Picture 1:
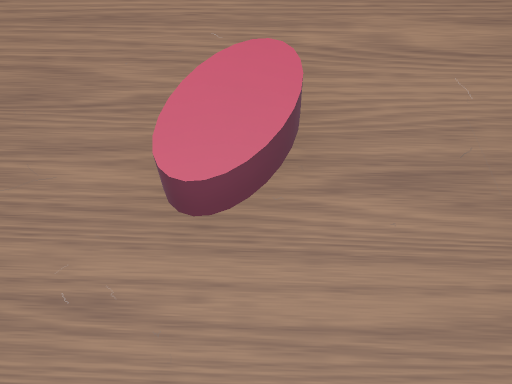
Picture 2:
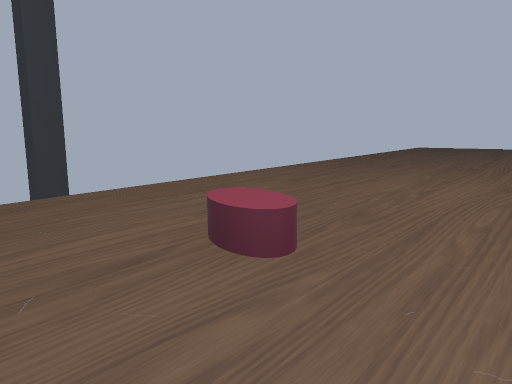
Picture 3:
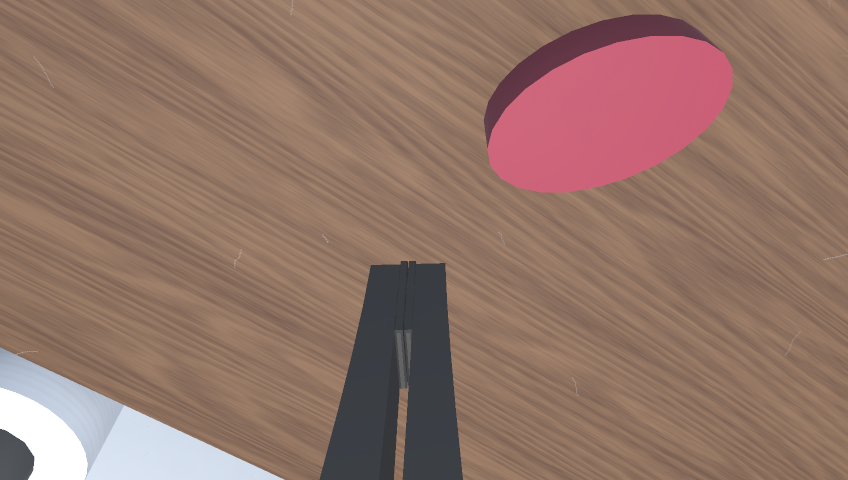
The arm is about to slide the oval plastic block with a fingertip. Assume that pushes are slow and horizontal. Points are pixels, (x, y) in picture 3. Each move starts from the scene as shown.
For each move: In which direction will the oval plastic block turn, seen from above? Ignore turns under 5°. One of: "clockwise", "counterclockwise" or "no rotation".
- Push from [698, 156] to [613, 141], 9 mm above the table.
clockwise
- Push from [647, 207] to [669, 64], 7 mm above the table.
counterclockwise
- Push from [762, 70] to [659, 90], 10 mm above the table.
no rotation
